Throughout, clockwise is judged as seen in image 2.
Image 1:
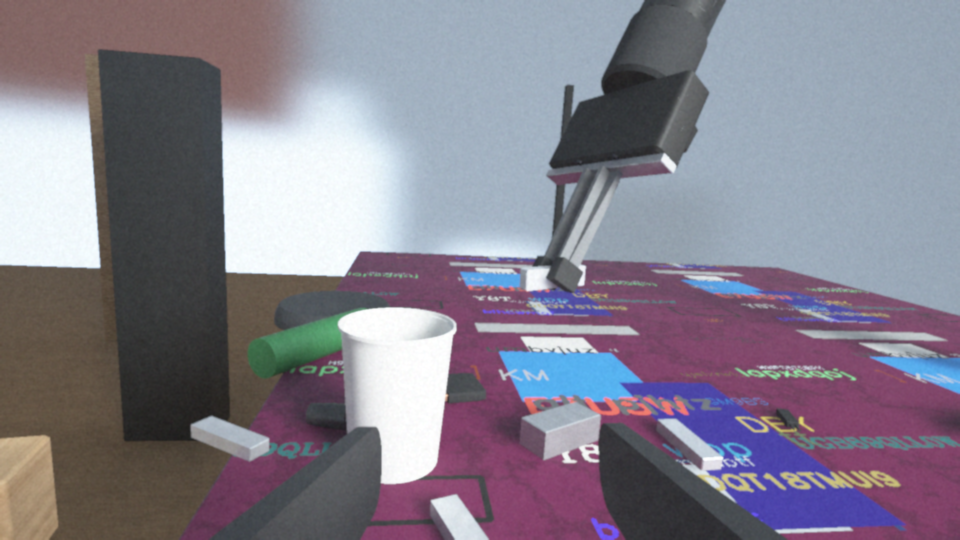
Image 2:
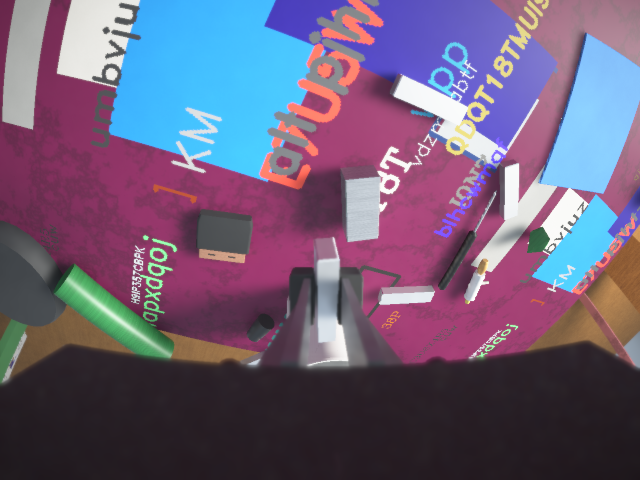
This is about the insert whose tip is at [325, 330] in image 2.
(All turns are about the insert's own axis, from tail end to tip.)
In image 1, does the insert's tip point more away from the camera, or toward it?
toward
